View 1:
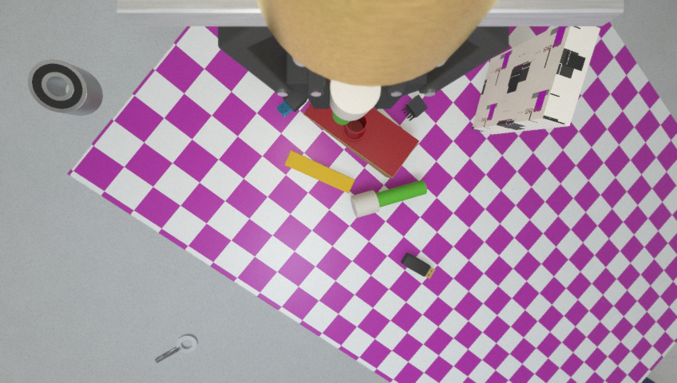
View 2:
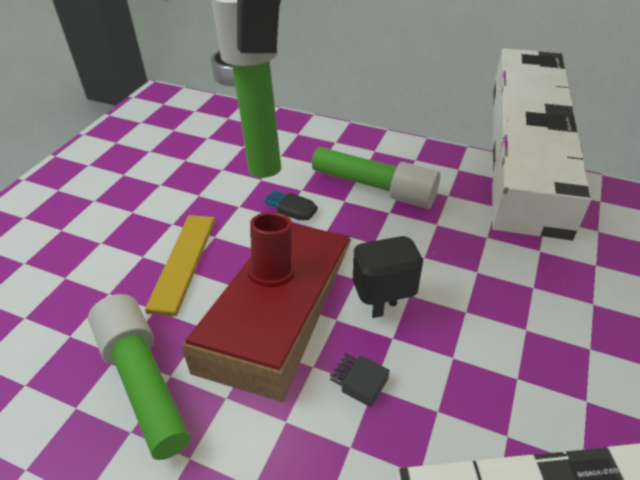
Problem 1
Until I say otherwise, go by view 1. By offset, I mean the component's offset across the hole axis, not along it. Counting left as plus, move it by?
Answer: -13.3 mm
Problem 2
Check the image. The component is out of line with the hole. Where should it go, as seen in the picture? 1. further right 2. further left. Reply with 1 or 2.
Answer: 1
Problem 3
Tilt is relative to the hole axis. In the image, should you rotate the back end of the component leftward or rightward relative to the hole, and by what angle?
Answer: Leftward, 4°
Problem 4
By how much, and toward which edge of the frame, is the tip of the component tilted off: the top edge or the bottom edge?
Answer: 7° toward the top edge
